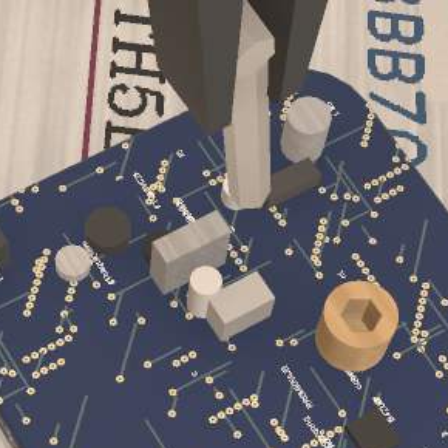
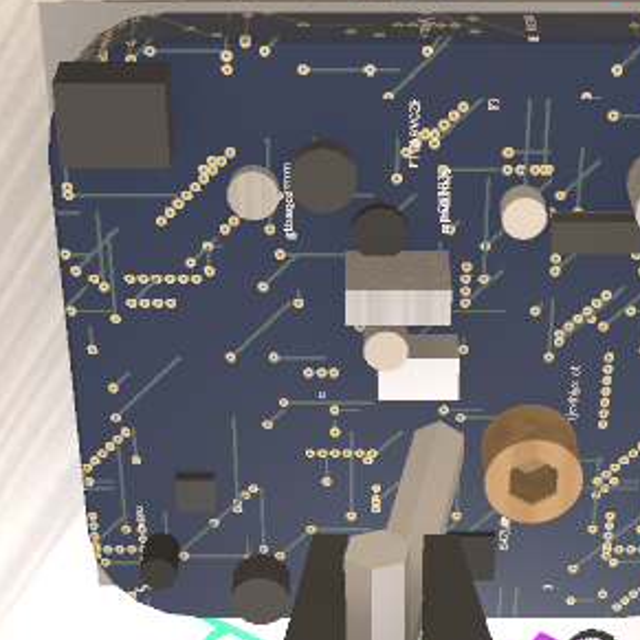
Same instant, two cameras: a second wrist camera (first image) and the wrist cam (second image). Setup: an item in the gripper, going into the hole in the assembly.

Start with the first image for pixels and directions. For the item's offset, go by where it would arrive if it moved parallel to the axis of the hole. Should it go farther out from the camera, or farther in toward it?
Farther in toward the camera, 2 mm.

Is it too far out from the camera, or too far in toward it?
Too far out from the camera, 2 mm.

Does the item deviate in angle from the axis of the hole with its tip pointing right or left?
right

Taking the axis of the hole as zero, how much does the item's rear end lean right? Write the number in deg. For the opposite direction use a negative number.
-6

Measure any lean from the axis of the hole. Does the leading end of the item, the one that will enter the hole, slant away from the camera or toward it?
away

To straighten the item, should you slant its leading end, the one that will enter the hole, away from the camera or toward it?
toward

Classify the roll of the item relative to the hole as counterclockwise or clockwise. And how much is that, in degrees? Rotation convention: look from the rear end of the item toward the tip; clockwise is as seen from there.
1° counterclockwise

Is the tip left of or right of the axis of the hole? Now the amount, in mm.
18 mm left
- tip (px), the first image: [249, 192]
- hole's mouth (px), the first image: [361, 314]
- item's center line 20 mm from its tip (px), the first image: [245, 108]
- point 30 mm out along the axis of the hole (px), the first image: [413, 188]
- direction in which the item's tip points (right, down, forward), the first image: [0.10, 0.19, 0.98]
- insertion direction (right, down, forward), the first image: [-0.04, 0.31, 0.95]
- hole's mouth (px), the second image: [533, 482]
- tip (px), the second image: [439, 443]
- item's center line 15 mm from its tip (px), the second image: [414, 536]
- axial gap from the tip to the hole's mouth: 17 mm
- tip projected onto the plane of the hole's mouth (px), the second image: [433, 353]
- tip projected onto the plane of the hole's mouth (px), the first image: [235, 263]

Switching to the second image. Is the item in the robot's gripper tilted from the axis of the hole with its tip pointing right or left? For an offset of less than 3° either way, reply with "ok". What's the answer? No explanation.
right

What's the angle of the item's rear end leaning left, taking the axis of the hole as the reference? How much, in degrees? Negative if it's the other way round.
+11

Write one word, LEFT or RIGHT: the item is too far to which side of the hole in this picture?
LEFT

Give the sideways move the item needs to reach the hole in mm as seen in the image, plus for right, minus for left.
+9 mm
